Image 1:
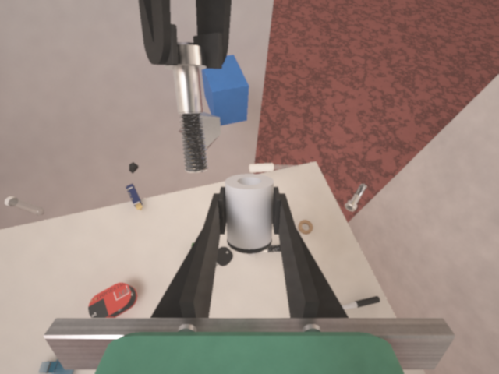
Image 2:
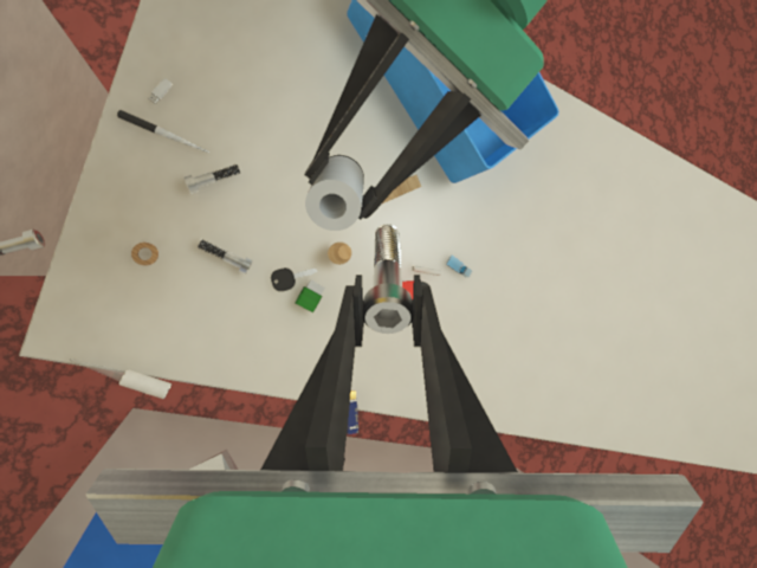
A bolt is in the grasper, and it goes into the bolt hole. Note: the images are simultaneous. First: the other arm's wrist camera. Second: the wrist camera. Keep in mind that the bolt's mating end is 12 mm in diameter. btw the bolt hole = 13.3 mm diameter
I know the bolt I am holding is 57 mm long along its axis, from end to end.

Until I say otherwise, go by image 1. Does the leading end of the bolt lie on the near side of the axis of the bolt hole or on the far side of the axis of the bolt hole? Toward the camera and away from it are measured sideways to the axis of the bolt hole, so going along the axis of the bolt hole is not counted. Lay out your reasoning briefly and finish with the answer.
Image 1: tip at (196,170), bolt hole at (249,180)
Image 2: tip at (387,234), bolt hole at (333,206)
Let g be the gap along the axis, d the offset away from image 1's camera, and s the offset to the right in image 1
s ≈ -27.6 mm
In image 1 it looks 5.4 mm out along the axis: 0.95 g + 0.32 d + 0.03 s = 5.4
In image 2 it looks 5.2 mm out along the axis: 0.43 g + 0.87 d - 0.23 s = 5.2
Solving: g = 8.4 mm, d = -5.5 mm
Answer: near side

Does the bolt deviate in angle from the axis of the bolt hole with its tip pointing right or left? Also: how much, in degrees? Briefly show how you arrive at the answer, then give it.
Tip at (196,170)
50 mm back along its center line: (185,63)
If it were straight, that would be at (189,62)
The difference has a component of 4.5 px left
At about 2.27 px/mm, that's 4.5 / 2.27 = 2.0 mm
Its rear end leans asin(2.0 / 50) = 2° that way, so its tip points right
Answer: right, 2°

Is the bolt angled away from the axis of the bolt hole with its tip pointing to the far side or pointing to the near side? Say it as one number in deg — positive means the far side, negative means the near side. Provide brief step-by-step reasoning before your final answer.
If it were straight, the bolt would be seen about 74° from end-on
It's seen about 77° from end-on
Its rear end leans 77 - 74 = 3° to the far side, so its tip points to the near side
Answer: -3
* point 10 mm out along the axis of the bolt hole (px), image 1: (249,163)
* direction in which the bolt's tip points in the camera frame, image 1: [0.04, 0.96, 0.27]
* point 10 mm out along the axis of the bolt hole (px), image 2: (330,215)
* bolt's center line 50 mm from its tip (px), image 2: (387,305)
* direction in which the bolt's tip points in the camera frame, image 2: [0.01, -0.62, 0.79]
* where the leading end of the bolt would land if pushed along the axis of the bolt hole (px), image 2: (387,225)
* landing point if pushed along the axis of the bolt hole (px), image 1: (197,186)

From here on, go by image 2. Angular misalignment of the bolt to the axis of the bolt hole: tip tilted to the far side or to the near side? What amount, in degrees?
near side, 4°

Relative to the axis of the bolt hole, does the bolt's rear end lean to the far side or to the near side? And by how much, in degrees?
far side, 4°

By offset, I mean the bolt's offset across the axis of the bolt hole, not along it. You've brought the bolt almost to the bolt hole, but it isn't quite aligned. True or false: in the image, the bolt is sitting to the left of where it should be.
False
